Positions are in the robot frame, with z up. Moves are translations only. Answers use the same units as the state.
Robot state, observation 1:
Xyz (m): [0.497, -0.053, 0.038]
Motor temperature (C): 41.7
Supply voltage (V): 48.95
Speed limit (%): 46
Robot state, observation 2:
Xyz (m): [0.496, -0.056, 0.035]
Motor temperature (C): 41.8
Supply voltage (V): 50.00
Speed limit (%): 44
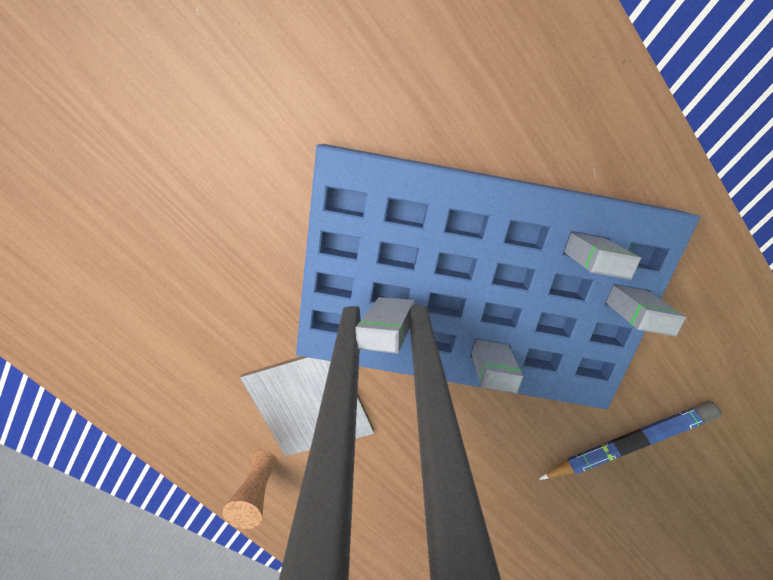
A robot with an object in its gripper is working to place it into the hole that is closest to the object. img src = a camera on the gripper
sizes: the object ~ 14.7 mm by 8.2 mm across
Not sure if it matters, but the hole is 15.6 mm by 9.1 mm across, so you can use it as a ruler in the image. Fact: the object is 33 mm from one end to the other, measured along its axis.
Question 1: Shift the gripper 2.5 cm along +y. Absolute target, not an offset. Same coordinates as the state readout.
[0.496, -0.031, 0.035]

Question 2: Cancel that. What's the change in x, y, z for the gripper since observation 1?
[-0.001, -0.003, -0.003]

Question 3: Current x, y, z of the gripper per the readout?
[0.496, -0.056, 0.035]
